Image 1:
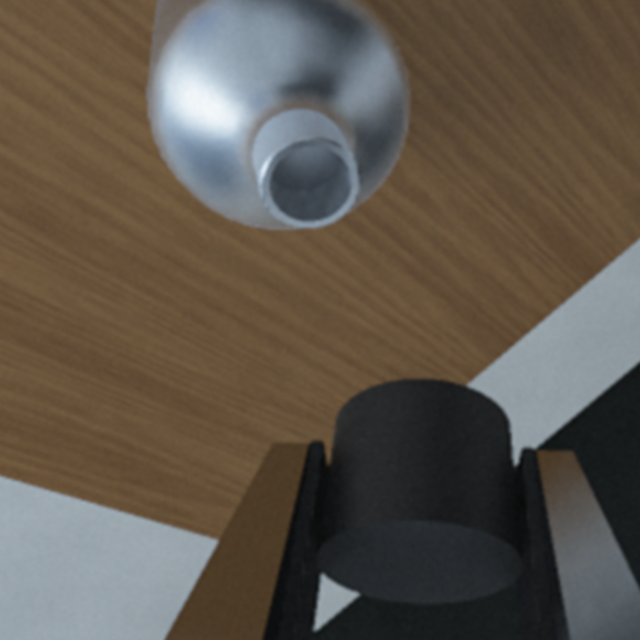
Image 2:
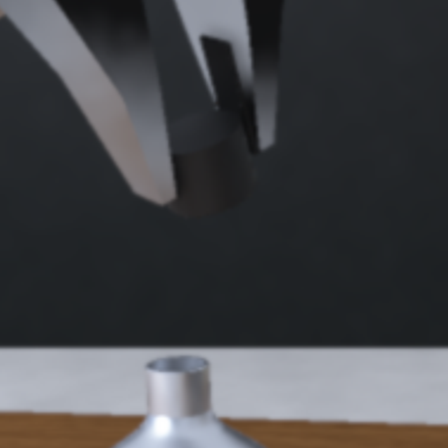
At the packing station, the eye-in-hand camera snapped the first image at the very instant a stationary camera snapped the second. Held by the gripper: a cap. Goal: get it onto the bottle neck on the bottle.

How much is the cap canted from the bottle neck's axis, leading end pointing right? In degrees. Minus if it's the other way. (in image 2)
11.5
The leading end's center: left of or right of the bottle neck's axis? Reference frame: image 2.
Right
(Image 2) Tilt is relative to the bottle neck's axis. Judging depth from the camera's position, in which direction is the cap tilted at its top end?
Toward the camera's position
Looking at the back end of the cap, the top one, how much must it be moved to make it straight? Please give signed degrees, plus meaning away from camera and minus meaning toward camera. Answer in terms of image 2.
+16.1°
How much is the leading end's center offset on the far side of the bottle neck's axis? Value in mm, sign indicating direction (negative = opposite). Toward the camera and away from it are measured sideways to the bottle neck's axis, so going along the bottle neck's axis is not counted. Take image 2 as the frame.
-8.3
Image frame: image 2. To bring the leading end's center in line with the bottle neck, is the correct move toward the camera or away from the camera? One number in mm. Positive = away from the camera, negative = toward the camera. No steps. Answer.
8.3
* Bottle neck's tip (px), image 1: (311, 185)
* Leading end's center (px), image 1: (422, 430)
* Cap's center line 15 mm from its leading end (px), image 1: (419, 544)
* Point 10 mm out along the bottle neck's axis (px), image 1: (321, 214)
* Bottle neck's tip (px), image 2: (177, 363)
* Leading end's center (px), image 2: (213, 194)
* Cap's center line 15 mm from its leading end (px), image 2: (198, 141)
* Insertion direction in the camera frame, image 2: [0.10, 0.94, 0.32]
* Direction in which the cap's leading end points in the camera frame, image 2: [0.33, 0.79, 0.52]
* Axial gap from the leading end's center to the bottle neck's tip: 45.5 mm
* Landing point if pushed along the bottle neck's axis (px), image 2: (222, 369)
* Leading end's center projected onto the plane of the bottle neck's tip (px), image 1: (350, 245)
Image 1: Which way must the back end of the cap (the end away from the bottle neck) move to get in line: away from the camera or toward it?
Toward it
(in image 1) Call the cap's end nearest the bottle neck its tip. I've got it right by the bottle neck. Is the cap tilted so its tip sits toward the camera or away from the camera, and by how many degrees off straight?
Tip toward the camera, 3.8°
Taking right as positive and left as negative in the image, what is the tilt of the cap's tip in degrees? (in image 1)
19.4°
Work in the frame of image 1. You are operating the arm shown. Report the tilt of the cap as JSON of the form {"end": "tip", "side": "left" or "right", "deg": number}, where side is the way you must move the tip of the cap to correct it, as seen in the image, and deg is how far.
{"end": "tip", "side": "left", "deg": 19.4}
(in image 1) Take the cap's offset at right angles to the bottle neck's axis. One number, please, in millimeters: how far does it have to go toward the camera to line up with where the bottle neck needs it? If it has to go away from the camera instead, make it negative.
+14.0 mm
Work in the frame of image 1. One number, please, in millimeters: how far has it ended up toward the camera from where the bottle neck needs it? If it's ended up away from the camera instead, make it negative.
-14.0 mm
